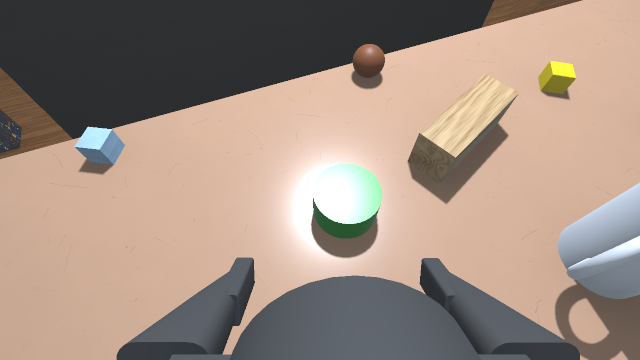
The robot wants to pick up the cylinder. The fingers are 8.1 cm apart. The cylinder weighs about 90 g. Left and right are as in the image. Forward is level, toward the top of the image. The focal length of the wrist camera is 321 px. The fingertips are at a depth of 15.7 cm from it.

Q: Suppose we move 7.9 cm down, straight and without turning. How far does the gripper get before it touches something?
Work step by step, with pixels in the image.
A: Path of the gripper's tip: [337, 271] to [331, 303]
Height above the table: 12.5 cm to 4.6 cm
Nothing is in the way.
Answer: All the way

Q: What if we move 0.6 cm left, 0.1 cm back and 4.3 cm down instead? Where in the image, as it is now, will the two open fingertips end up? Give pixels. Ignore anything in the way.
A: [256, 293] and [391, 293]

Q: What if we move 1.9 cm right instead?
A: [292, 271] and [458, 271]

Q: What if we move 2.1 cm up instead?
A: [246, 257] and [433, 257]

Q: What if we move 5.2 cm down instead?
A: [268, 294] and [397, 295]

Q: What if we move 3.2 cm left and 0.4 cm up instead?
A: [184, 268] and [354, 268]

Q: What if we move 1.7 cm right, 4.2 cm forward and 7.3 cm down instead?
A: [299, 242] and [407, 243]

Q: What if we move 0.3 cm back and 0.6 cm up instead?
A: [251, 272] and [425, 272]

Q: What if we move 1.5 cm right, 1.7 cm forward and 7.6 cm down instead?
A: [296, 277] and [408, 277]
